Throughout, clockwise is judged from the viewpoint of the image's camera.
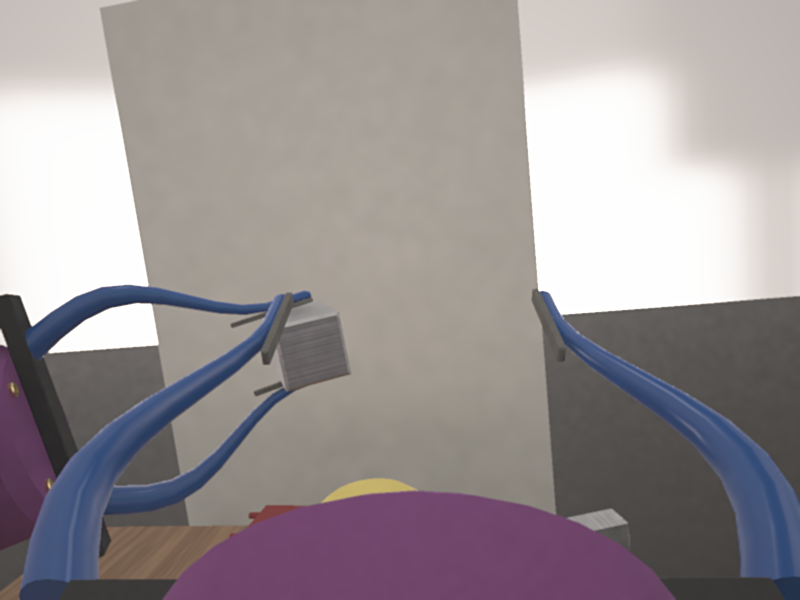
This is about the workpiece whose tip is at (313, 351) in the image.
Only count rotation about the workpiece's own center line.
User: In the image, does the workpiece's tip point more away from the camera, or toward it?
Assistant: Toward
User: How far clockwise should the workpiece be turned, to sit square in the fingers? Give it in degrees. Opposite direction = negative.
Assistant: -5
